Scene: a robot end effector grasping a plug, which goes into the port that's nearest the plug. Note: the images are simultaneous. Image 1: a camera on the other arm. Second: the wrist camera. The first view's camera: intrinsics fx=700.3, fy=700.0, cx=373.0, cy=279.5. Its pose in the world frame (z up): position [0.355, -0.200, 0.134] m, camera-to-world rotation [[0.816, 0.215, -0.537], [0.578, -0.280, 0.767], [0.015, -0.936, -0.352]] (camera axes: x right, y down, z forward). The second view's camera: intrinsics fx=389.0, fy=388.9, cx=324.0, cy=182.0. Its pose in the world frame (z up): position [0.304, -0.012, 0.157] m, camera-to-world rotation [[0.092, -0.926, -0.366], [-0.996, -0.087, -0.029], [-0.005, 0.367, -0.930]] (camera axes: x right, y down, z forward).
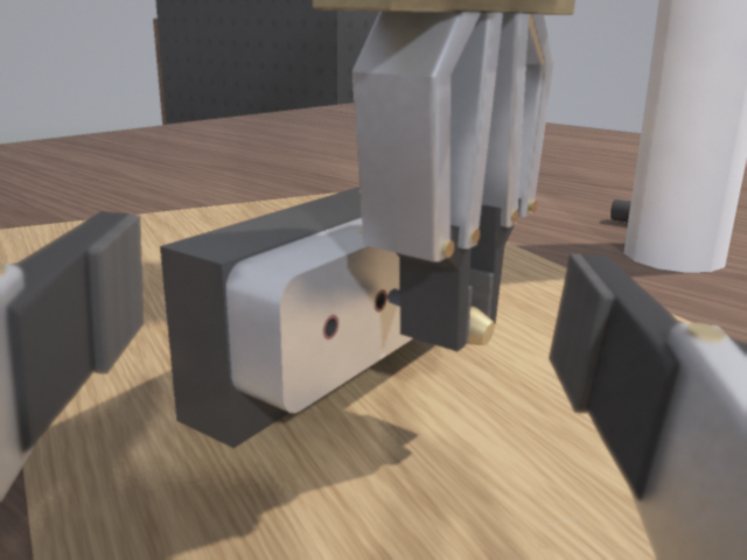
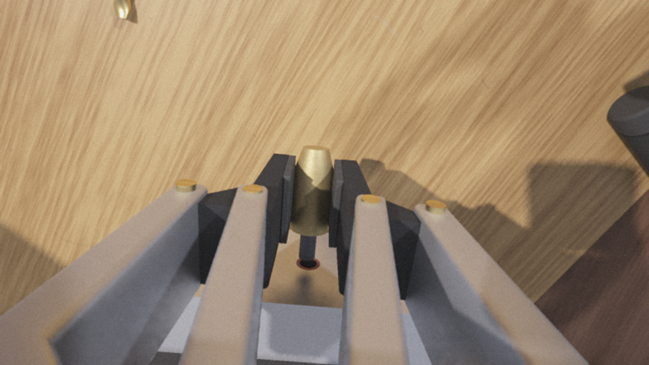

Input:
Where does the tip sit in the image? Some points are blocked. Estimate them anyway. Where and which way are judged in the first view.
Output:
[390, 294]

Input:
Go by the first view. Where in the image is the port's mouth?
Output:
[380, 300]

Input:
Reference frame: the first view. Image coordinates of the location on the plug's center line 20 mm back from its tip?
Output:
[440, 314]

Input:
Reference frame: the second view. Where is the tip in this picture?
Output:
[306, 258]

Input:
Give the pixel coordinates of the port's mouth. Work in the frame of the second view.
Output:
[308, 263]

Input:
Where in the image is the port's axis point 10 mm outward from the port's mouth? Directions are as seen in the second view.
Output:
[310, 238]

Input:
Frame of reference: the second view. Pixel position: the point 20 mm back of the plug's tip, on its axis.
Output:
[311, 202]

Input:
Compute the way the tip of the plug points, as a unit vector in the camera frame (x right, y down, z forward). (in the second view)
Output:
[-0.09, 0.96, 0.26]

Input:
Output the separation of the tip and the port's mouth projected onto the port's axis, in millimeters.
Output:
3.6

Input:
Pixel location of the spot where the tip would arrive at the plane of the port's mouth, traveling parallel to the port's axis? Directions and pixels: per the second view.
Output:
[305, 267]

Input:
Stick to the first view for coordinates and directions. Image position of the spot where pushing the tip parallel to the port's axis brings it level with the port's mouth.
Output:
[382, 292]

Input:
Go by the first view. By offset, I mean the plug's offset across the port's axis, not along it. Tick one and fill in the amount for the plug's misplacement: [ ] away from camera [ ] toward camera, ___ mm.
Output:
Toward camera, 0.6 mm

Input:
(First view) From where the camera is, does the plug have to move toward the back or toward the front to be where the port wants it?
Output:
back

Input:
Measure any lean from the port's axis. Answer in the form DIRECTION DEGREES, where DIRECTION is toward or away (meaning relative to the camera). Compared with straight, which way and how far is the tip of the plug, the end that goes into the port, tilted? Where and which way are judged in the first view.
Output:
toward 3

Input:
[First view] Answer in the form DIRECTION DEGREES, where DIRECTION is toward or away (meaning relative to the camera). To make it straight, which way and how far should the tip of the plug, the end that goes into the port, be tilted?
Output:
away 3
